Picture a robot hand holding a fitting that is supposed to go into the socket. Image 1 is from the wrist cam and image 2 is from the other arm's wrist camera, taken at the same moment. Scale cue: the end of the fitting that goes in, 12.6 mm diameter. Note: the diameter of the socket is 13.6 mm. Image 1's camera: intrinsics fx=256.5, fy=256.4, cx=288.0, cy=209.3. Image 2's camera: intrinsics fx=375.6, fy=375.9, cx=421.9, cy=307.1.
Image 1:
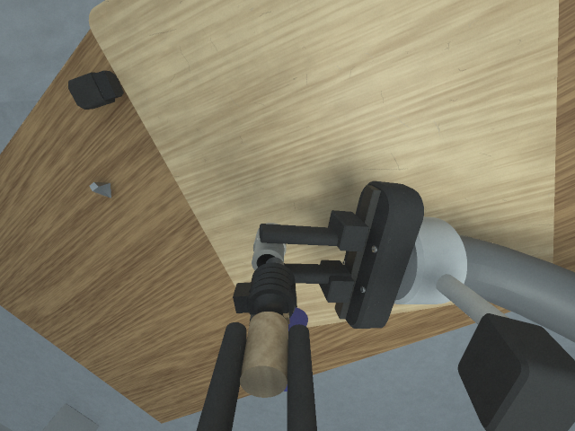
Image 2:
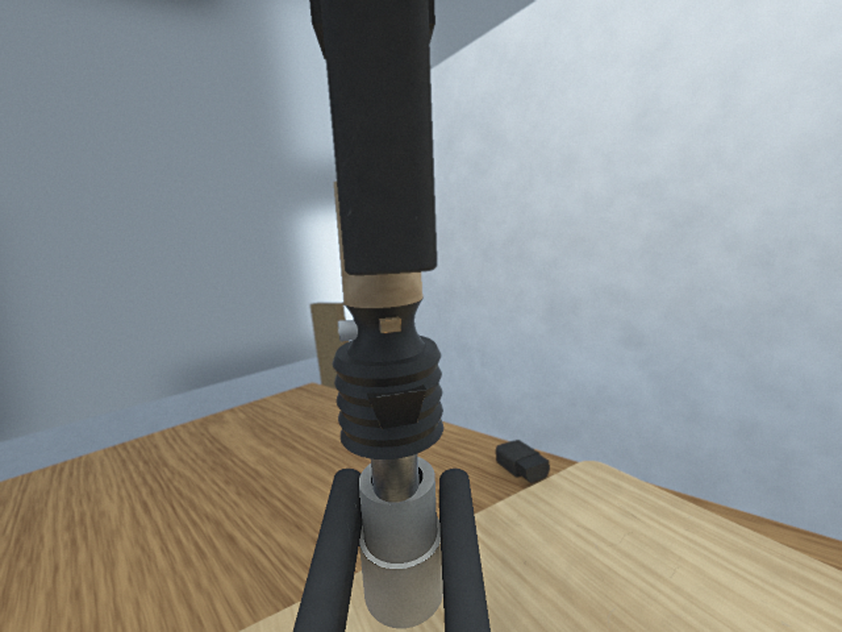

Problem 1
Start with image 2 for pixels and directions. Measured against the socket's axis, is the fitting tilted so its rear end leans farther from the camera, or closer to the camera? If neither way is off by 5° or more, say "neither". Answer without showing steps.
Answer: neither
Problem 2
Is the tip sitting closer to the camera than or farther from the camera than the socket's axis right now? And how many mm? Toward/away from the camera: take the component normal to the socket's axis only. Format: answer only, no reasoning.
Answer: 5.1 mm closer
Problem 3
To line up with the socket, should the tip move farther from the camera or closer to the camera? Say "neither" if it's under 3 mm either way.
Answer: farther
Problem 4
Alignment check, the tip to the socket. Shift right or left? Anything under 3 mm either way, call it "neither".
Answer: neither
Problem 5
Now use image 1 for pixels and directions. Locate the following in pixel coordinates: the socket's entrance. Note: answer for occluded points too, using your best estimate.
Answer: [267, 263]
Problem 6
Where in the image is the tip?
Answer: [274, 264]
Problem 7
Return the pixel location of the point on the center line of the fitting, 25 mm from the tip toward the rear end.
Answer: [272, 289]
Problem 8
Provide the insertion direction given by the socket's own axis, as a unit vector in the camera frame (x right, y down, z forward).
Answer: [0.01, -0.38, 0.93]
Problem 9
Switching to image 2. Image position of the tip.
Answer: [396, 486]
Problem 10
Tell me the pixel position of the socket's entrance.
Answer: [397, 476]
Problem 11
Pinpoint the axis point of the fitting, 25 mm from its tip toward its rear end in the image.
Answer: [390, 402]
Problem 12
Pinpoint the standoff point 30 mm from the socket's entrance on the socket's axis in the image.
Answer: [390, 379]
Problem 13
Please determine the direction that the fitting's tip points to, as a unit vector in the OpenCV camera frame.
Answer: [0.04, 0.97, 0.22]
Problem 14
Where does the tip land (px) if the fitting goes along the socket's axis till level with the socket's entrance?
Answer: [396, 489]
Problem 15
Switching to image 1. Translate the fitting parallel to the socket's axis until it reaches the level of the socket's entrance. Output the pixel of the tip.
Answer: [275, 264]
